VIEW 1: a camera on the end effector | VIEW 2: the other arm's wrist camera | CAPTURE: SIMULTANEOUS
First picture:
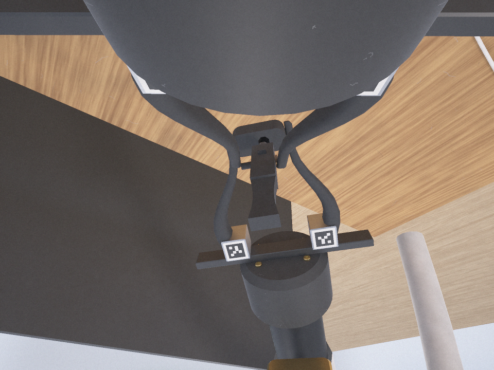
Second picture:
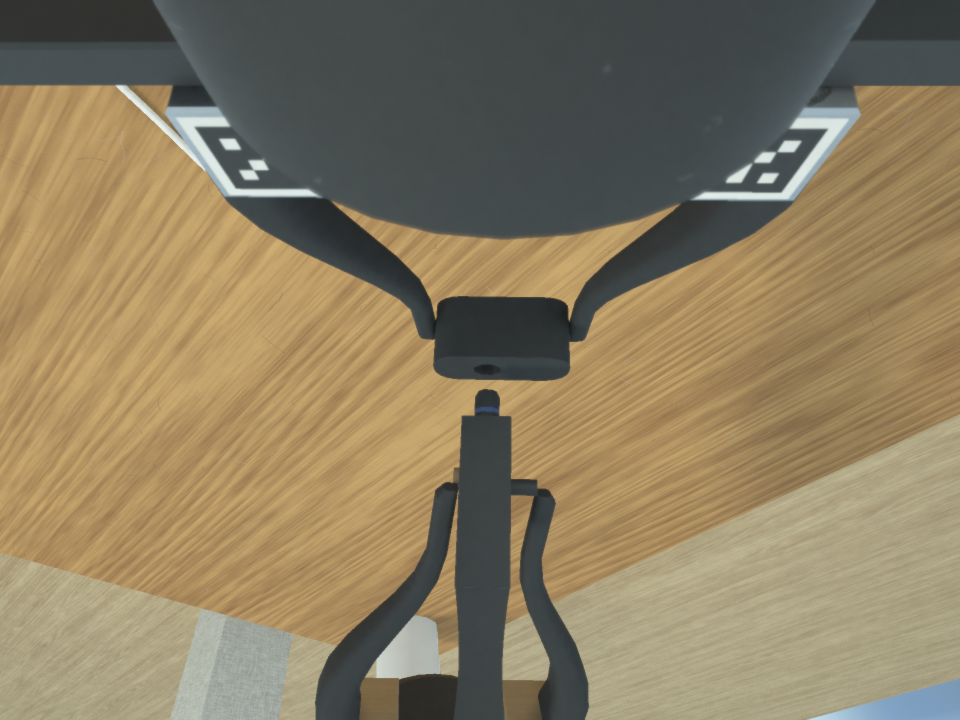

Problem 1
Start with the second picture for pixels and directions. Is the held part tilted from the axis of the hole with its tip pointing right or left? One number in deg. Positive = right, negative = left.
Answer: 0

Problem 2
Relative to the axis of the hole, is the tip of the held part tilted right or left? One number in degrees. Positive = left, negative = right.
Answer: 0
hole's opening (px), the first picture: (263, 141)
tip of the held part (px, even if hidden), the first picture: (263, 145)
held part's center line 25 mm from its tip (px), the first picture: (263, 165)
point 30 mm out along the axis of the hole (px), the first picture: (264, 164)
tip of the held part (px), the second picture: (487, 392)
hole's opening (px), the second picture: (487, 369)
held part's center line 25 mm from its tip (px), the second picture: (484, 499)
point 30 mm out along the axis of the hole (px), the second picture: (483, 496)
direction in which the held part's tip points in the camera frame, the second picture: [0.03, -0.92, 0.40]
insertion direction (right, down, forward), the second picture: [0.03, -0.92, 0.40]
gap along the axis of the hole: 6 mm
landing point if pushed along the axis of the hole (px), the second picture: (488, 369)
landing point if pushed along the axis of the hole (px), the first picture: (263, 142)
